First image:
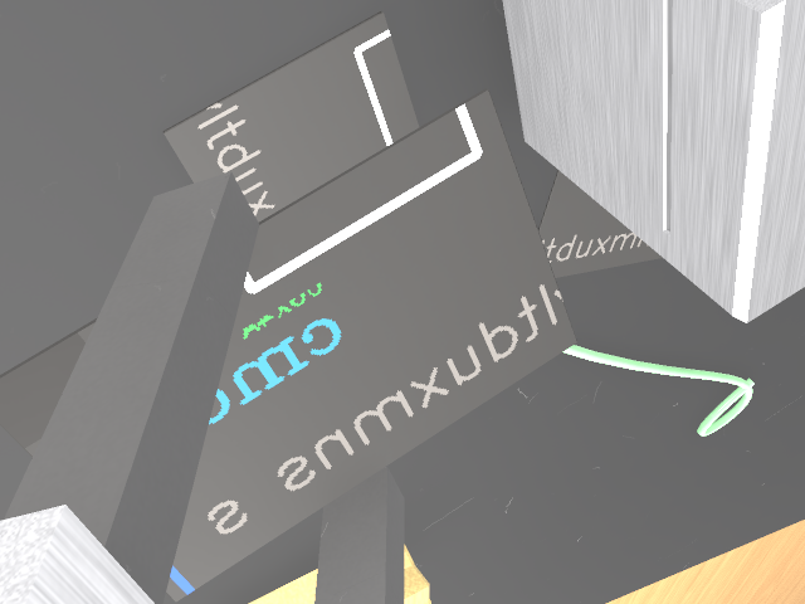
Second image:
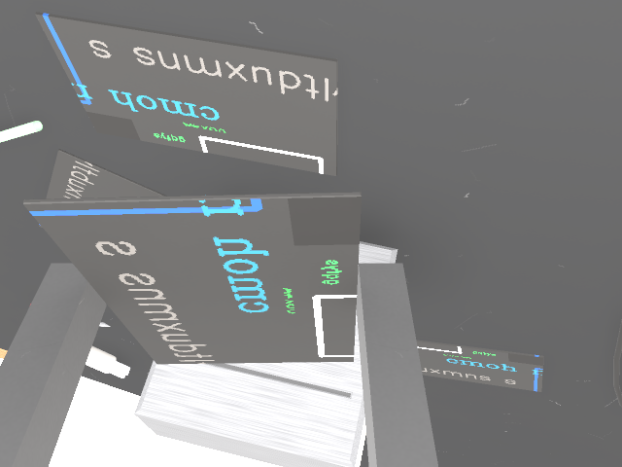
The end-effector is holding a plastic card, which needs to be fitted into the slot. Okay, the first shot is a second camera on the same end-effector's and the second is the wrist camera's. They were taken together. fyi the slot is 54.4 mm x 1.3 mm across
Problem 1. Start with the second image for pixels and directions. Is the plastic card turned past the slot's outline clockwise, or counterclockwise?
counterclockwise
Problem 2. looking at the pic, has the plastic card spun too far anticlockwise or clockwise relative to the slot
anticlockwise
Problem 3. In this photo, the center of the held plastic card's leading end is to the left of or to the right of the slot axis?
left
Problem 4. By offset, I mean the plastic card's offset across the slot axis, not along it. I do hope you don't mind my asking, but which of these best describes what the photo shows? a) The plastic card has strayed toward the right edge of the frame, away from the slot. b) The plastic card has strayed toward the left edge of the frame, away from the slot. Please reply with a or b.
b
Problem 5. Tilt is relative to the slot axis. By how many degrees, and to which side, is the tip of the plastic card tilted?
2° to the right
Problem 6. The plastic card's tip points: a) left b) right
b
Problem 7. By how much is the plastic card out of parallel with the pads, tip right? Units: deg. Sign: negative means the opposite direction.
2
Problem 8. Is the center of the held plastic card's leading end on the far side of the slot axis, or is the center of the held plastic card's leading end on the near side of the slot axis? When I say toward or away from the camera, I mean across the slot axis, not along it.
near side
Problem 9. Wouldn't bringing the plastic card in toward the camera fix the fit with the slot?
No
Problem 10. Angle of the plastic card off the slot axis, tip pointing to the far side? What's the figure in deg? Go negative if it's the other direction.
-1
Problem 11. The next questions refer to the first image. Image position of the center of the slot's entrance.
(667, 126)
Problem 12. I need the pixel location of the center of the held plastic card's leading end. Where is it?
(537, 228)
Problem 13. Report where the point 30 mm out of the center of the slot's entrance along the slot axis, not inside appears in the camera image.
(528, 206)
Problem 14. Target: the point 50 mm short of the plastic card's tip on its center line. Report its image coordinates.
(282, 386)
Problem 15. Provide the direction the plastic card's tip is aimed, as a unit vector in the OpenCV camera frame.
[0.84, -0.52, 0.13]
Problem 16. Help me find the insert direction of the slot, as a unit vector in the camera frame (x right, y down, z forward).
[0.85, -0.49, 0.16]
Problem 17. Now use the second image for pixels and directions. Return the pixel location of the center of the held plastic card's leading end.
(254, 361)
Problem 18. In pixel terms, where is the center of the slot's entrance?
(267, 375)
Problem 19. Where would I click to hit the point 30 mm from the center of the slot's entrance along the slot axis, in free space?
(261, 345)
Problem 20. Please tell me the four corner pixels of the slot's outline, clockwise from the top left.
(190, 355), (347, 392), (346, 396), (189, 358)
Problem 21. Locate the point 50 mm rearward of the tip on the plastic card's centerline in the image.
(226, 288)
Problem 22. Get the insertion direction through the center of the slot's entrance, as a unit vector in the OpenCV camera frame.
[0.00, 0.47, 0.88]
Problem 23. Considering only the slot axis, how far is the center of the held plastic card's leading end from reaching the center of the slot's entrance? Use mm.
31.7 mm
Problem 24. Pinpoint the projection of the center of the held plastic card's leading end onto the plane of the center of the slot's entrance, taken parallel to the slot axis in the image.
(262, 390)
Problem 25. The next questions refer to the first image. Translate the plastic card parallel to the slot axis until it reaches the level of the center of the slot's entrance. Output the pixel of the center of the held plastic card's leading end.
(687, 141)
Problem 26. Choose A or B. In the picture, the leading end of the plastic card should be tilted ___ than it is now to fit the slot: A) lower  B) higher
A
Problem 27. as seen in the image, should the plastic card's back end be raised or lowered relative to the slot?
it should be raised.
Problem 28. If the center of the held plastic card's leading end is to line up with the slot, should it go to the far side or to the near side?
far side
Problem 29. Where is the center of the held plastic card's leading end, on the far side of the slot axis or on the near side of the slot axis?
near side
